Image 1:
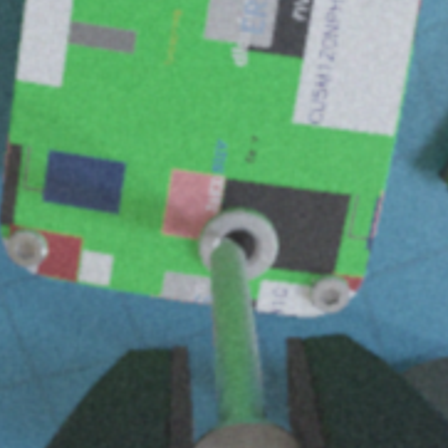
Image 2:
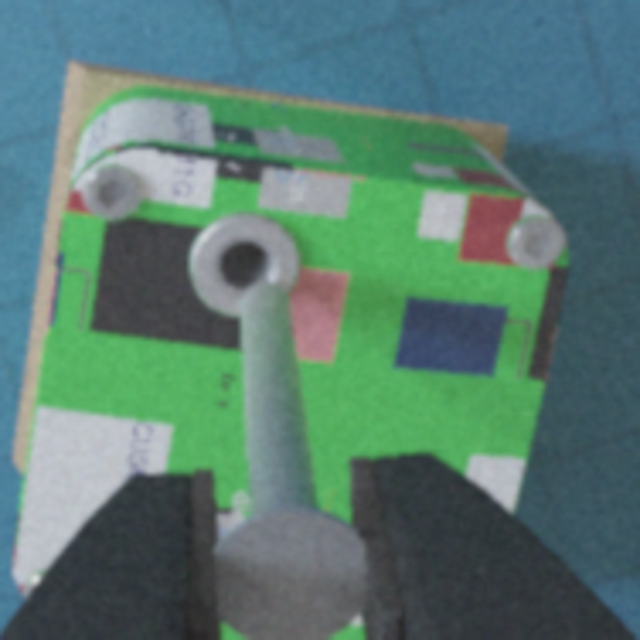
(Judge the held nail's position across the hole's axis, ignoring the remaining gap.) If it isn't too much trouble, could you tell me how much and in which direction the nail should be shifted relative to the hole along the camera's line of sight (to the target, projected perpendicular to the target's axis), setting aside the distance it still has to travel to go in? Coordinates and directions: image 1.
2 mm away from the camera
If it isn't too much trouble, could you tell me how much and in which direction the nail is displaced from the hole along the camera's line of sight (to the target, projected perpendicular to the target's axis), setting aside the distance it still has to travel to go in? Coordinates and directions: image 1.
2 mm toward the camera
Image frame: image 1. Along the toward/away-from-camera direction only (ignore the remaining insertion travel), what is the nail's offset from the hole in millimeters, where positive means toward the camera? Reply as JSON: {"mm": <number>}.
{"mm": 2}
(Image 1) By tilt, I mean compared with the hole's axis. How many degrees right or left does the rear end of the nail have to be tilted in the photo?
2° left.
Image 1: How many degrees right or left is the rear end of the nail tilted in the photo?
2° right.
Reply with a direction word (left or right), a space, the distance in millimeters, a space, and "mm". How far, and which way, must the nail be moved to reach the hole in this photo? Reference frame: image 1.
right 2 mm
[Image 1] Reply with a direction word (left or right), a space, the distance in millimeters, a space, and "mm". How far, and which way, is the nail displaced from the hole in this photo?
left 2 mm
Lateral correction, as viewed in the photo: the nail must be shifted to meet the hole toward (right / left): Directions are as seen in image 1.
Right
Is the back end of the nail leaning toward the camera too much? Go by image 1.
Yes
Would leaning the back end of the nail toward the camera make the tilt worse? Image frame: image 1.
Yes
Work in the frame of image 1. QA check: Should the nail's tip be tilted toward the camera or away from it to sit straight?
The tip should be tilted 2° toward the camera.
